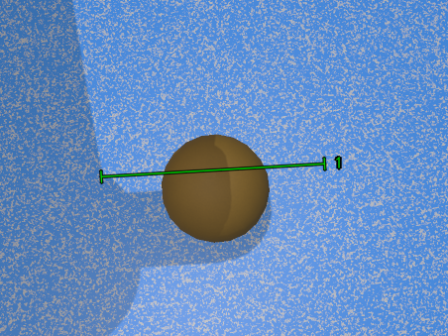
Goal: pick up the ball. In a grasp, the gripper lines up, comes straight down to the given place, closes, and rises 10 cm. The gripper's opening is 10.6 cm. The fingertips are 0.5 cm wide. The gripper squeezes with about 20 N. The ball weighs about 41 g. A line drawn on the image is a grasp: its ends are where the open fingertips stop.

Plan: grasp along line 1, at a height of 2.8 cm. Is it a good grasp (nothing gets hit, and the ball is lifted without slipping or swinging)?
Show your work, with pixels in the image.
Open fingertips: (101, 176) and (324, 163)
Way in: clear.
The fingers overlap it by 2.2 cm from their tips.
Width at the pads: 4.7 cm
Once gripped, the pads press on it about 20° from head-on.
Weight: about 41 g
Center of mass: (215, 189), 0.9 cm horizontally from the middle of where it's gripped
The pads can hold that.
Answer: Yes
